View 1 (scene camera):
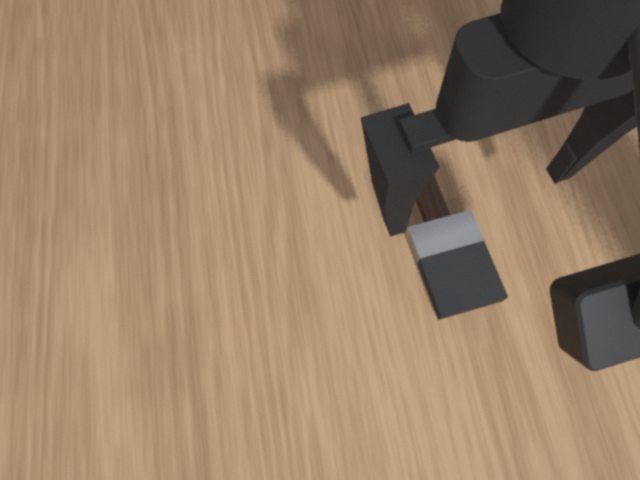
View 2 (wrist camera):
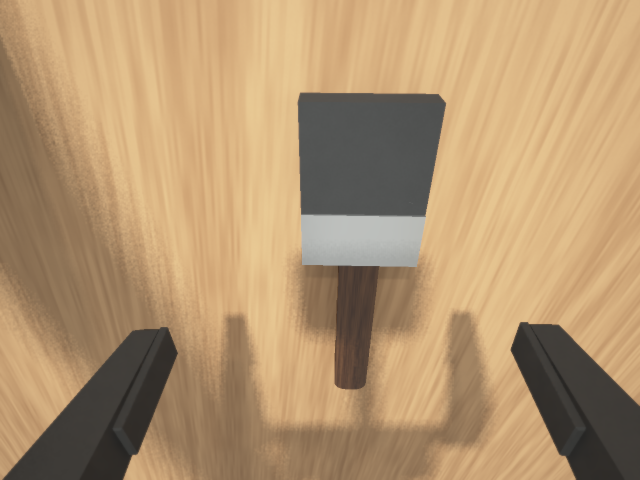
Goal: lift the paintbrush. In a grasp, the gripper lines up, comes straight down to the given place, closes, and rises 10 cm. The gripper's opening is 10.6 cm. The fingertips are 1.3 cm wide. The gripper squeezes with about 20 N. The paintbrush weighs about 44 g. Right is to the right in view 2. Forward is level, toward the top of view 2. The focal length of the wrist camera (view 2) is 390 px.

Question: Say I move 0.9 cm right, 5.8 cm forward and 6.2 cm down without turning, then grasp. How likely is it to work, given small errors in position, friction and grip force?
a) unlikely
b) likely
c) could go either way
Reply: c

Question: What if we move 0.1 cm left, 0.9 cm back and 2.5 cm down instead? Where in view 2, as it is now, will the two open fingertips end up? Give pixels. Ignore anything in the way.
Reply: (197, 304) and (477, 300)

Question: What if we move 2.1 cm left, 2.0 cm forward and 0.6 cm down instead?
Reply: (99, 278) and (454, 271)
